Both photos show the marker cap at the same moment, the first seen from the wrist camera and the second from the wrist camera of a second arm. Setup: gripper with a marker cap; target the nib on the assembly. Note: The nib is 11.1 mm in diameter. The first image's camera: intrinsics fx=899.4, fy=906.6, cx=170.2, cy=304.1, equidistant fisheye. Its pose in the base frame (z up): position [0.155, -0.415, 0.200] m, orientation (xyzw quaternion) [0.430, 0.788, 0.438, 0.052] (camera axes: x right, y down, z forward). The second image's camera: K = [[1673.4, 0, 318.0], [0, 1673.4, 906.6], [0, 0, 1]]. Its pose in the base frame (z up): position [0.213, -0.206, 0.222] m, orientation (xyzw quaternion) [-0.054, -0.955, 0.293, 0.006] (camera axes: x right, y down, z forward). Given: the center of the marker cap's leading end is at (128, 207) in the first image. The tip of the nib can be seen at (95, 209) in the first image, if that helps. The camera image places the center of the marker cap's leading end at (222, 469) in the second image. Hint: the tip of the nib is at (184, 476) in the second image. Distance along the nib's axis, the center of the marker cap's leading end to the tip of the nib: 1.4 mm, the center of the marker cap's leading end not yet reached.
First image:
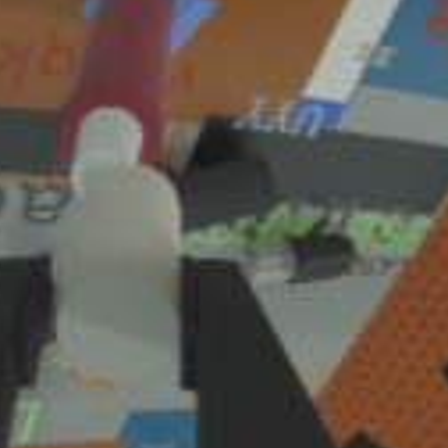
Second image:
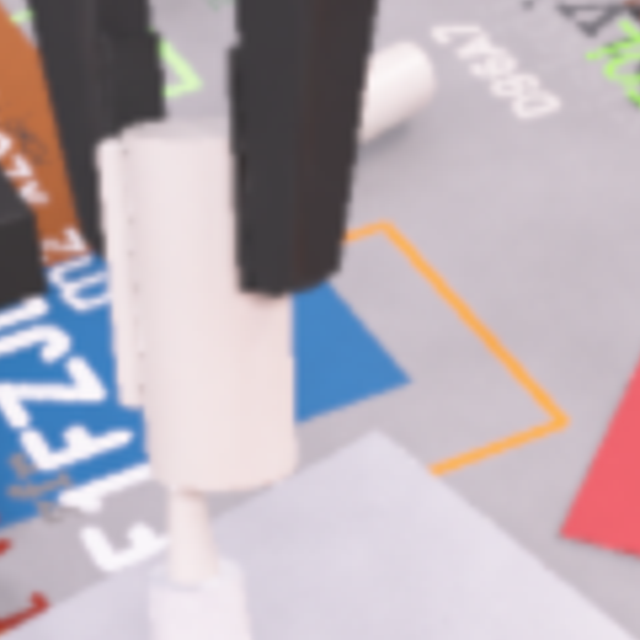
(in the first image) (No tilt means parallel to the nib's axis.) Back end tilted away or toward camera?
toward
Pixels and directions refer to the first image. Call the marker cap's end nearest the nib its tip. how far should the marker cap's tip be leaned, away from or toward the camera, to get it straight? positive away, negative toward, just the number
-2°
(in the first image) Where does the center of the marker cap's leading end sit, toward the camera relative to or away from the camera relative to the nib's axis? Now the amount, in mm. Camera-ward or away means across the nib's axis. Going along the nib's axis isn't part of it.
Toward, 1.9 mm
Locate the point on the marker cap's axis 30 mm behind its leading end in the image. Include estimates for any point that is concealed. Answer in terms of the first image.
(118, 324)
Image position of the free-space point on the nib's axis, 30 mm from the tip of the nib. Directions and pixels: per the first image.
(72, 329)
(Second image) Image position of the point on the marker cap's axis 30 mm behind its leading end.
(204, 145)
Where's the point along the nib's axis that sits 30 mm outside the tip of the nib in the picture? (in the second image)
(150, 160)
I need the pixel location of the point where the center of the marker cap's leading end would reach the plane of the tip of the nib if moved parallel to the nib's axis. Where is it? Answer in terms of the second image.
(224, 482)
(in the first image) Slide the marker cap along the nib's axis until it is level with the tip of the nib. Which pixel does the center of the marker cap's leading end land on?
(129, 203)
